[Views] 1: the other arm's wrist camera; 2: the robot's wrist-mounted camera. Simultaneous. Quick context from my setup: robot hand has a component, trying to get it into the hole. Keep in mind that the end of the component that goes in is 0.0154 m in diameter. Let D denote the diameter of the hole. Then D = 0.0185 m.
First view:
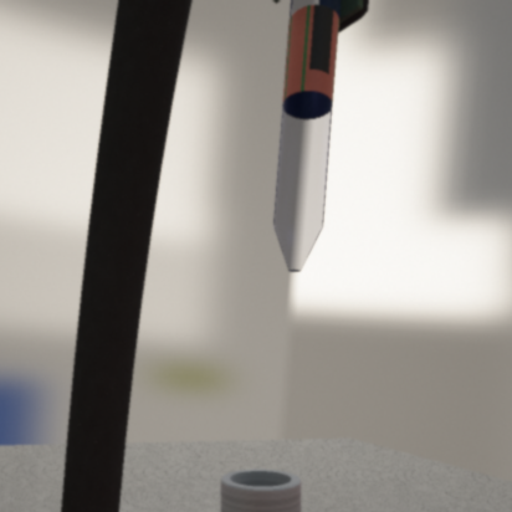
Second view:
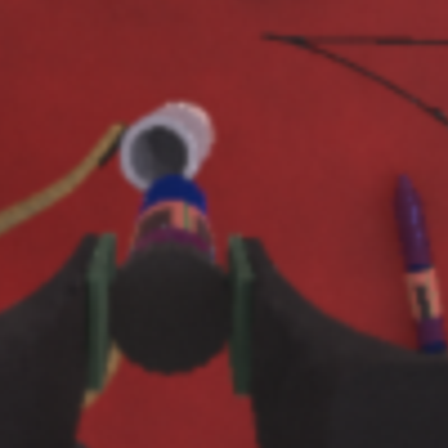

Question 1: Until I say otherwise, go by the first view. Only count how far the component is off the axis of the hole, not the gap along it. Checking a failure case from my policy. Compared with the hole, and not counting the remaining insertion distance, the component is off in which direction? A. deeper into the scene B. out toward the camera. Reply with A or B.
A
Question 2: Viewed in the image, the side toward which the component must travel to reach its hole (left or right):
Left
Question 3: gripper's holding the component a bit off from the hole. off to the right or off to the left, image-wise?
to the right
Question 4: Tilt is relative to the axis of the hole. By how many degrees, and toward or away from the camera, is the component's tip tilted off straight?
3.9 degrees, toward the camera.
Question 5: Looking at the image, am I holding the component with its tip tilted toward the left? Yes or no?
Yes
